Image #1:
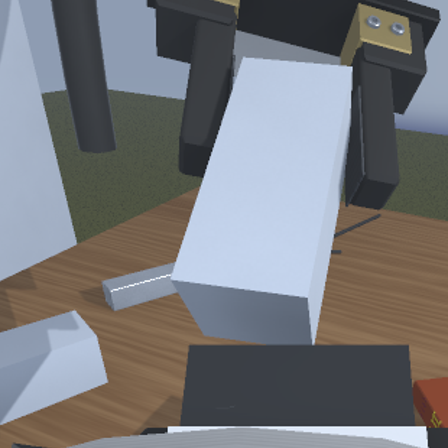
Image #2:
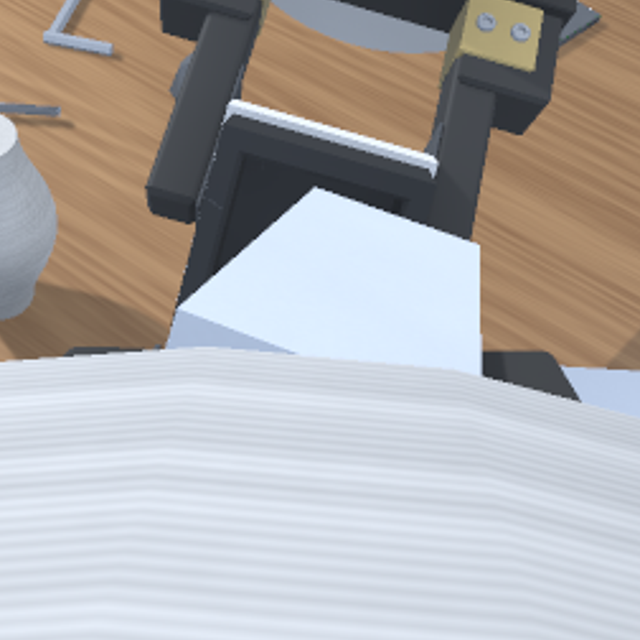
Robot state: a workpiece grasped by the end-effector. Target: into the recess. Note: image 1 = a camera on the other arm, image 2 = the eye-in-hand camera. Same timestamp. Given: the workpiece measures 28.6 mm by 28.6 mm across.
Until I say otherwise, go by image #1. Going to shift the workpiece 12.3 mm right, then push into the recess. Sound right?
Not yet. Tilt the workpiece's rear end 9° left, pivoting on its tip. Then make that move, and push it straight in.
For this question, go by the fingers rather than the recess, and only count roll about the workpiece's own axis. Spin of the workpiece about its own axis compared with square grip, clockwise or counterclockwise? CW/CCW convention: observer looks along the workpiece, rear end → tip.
Clockwise
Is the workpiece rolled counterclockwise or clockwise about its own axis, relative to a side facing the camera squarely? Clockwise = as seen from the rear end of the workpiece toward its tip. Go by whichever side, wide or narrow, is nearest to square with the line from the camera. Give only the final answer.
Clockwise
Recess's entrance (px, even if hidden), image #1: [302, 378]
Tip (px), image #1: [249, 319]
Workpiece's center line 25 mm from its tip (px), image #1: [271, 229]
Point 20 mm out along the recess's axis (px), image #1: [303, 297]
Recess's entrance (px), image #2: [301, 257]
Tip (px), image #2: [369, 294]
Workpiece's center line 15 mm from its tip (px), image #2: [357, 322]
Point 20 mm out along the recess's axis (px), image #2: [295, 293]
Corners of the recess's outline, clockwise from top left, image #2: [242, 157], [403, 202], [356, 353], [201, 310]
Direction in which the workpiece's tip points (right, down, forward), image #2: [0.17, -0.16, 0.97]
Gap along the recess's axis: 13.9 mm
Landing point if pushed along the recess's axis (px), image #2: [366, 269]
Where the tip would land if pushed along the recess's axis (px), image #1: [245, 377]
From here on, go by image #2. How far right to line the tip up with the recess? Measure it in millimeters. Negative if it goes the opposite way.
-12.2
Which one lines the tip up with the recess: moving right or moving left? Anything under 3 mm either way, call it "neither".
Left
